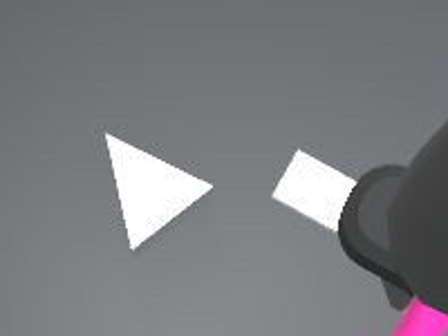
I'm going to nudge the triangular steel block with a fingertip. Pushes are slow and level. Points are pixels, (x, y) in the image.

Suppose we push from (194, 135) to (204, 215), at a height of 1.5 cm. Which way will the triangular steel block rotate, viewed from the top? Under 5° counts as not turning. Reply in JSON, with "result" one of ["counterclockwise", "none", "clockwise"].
{"result": "clockwise"}
